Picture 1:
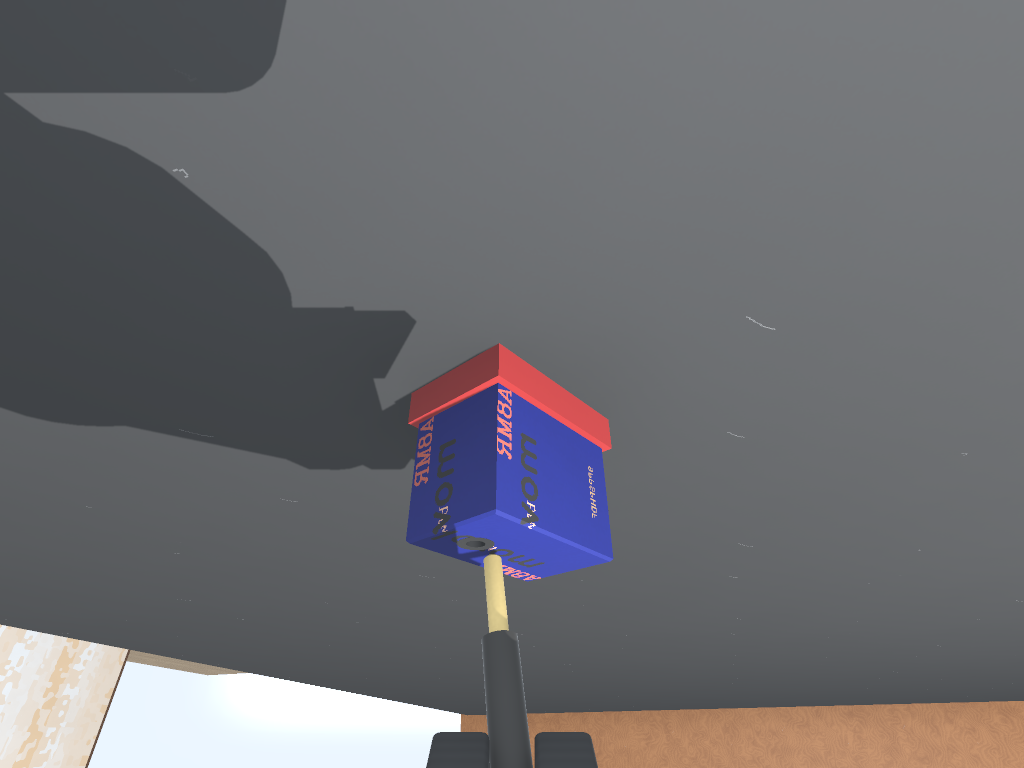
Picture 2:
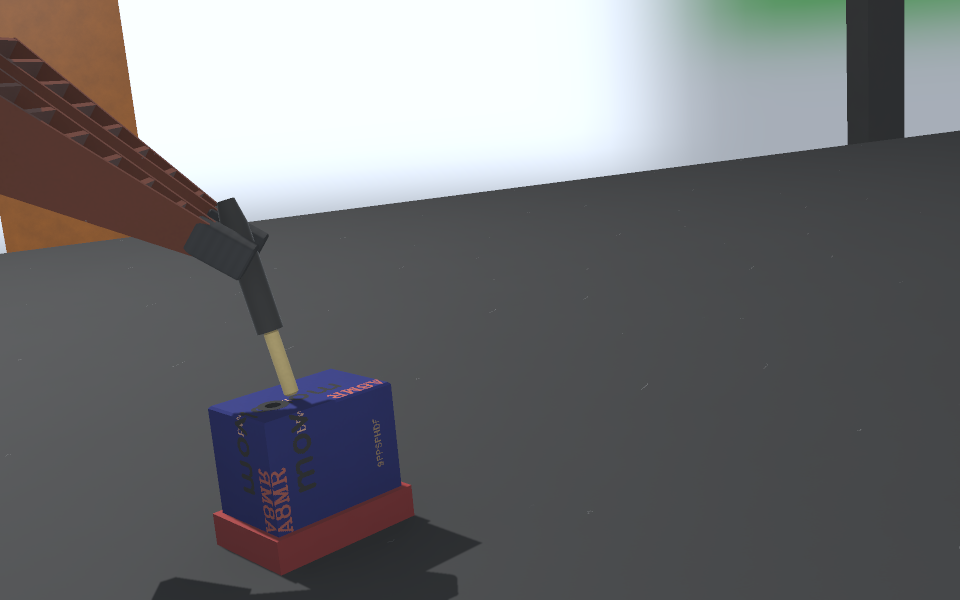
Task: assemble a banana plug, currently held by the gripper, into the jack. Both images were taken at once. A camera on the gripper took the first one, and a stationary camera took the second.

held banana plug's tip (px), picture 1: [492, 557]
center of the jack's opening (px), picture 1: [475, 543]
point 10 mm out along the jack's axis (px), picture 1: [473, 591]
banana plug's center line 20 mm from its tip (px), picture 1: [500, 648]
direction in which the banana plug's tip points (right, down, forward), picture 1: [-0.11, -0.67, 0.74]
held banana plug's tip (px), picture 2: [292, 394]
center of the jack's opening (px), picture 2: [272, 405]
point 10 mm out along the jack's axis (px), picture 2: [268, 368]
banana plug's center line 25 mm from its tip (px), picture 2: [261, 305]
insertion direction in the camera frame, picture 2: [0.08, 0.97, 0.21]
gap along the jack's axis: 1.4 mm
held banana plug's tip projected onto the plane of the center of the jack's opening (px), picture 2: [292, 399]
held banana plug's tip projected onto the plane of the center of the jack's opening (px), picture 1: [492, 550]
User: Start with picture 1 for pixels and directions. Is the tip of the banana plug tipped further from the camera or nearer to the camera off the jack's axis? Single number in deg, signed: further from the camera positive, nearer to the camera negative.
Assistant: 13
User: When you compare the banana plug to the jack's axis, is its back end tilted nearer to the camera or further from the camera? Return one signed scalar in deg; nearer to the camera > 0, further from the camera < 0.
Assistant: 13
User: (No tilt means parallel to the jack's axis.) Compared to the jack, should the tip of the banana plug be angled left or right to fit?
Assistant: Right.
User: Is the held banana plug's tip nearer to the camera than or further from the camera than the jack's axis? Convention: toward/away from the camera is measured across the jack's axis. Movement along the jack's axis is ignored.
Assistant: further
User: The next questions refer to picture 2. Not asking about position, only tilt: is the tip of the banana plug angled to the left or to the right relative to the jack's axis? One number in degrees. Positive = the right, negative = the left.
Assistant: 11
